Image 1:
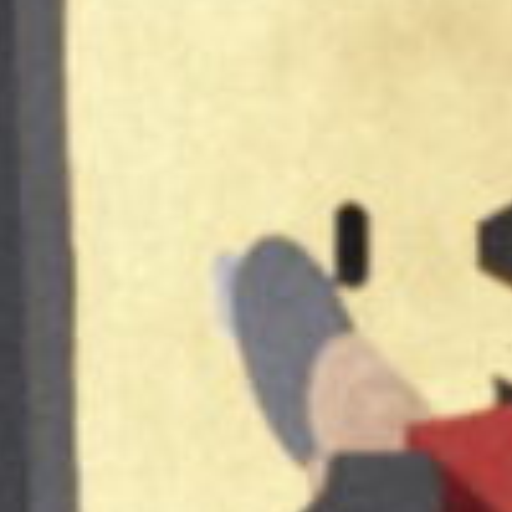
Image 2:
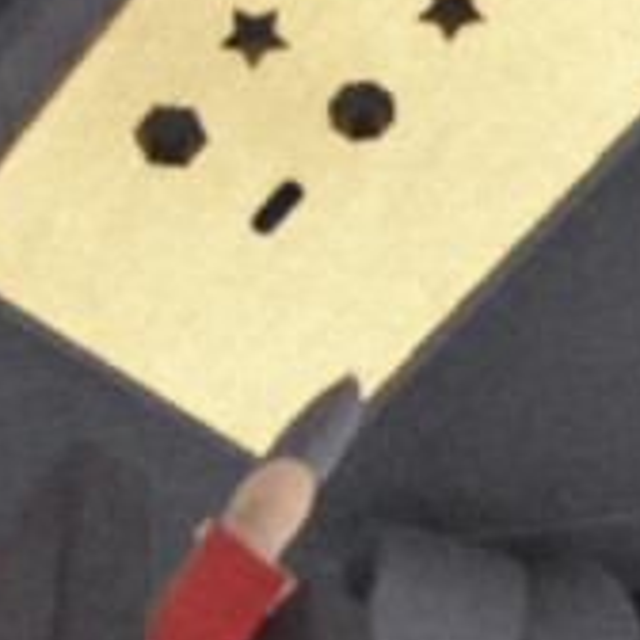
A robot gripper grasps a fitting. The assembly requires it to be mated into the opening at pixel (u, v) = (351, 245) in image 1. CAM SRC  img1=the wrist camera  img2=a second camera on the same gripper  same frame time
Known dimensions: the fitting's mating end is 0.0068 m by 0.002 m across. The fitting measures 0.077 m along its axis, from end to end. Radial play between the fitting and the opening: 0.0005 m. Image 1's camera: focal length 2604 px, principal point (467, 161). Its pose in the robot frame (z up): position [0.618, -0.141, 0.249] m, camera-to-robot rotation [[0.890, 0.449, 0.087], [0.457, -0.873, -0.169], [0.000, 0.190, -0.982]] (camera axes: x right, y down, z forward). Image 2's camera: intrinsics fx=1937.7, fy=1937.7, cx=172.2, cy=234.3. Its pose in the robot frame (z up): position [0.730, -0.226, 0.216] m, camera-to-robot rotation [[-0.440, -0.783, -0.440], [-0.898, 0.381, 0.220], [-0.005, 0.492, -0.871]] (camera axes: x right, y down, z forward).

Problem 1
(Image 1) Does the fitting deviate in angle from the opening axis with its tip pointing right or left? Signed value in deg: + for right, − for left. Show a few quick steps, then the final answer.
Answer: Tip at (226, 290)
30 mm back along its center line: (353, 405)
If it were straight, that would be at (185, 398)
The difference has a component of 165.4 px right
At about 15.07 px/mm, that's 165.4 / 15.07 = 11.0 mm
Its tail end leans asin(11.0 / 30) = 22° that way, so its tip points left
So: -22
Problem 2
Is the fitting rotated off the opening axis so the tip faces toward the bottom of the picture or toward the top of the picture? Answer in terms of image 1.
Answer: up
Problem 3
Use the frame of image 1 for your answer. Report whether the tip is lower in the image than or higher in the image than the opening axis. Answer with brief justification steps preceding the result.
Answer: Tip at (226, 290), opening at (351, 245)
Gap along the axis ≈ 26.7 mm
Pushed straight in, it lands at (254, 217)
Its miss has a component of 28.5 px toward the top of the picture
Scale that way ≈ 11.17 px/mm
Offset = 28.5 / 11.17 = 2.6 mm
So: higher
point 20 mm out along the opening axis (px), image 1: (340, 301)
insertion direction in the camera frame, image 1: [0.00, -0.19, 0.98]
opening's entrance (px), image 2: (277, 207)
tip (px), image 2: (337, 396)
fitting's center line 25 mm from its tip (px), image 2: (282, 485)
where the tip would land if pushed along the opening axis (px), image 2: (321, 262)
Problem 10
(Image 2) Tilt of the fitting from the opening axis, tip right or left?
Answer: right
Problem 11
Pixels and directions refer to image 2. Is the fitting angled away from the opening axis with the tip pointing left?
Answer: no
